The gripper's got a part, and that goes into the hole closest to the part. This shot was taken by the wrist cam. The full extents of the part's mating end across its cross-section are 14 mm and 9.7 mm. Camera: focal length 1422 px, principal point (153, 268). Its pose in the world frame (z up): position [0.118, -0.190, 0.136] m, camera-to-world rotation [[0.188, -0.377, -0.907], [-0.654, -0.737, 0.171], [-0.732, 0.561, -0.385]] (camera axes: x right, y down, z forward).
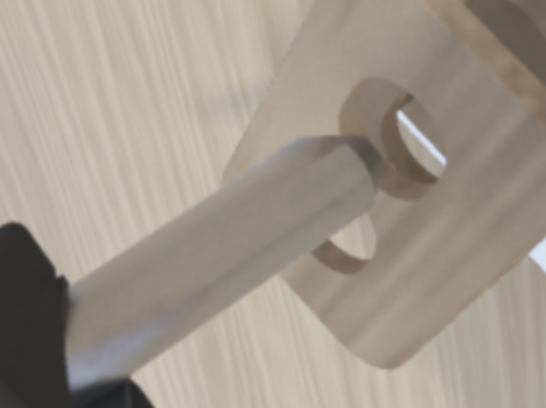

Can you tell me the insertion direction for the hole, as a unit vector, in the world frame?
[0.00, 0.00, -1.00]
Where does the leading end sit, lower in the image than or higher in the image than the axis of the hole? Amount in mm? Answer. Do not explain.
0.8 mm higher
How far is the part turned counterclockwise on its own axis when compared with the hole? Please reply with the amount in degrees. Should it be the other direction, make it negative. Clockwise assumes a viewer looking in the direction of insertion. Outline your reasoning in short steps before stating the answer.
Across its leading end, its midline runs from (347, 134) to (367, 180)
Matched to the hole, that would run from (340, 138) to (373, 177)
So it's rolled about 31° clockwise
Answer: -31
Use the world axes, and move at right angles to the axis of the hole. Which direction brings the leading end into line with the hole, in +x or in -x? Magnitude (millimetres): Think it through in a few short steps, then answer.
Move down in the image ≈ 0.8 mm, along [-0.15, -0.99, 0.00]
Move away from the camera ≈ 3.8 mm, along [-0.99, 0.15, 0.00]
x: 0.8 × -0.15 + 3.8 × -0.99 = -3.9 mm
Answer: 3.9 mm -x
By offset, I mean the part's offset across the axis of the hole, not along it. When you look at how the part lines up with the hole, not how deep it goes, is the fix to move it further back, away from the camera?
Yes
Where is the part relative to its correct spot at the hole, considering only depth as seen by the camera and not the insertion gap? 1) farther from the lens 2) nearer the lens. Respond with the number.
2
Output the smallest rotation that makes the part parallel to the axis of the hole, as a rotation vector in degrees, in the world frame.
[4, -1, 0]
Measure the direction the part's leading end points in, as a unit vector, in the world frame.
[-0.01, -0.06, -1.00]
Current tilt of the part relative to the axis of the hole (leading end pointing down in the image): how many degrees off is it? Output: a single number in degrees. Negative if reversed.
+4
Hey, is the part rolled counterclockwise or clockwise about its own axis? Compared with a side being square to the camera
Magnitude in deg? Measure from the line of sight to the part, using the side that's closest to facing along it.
19° clockwise
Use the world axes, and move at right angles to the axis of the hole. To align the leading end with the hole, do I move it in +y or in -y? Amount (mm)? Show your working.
Move down in the image ≈ 0.8 mm, along [-0.15, -0.99, 0.00]
Move away from the camera ≈ 3.8 mm, along [-0.99, 0.15, 0.00]
y: 0.8 × -0.99 + 3.8 × 0.15 = -0.2 mm
Answer: 0.2 mm -y
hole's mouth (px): (390, 140)
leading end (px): (357, 157)
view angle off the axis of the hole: 57°
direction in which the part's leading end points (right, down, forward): [0.77, -0.51, 0.39]
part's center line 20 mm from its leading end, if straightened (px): (230, 257)
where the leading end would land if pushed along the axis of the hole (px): (400, 123)
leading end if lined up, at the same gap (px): (347, 173)
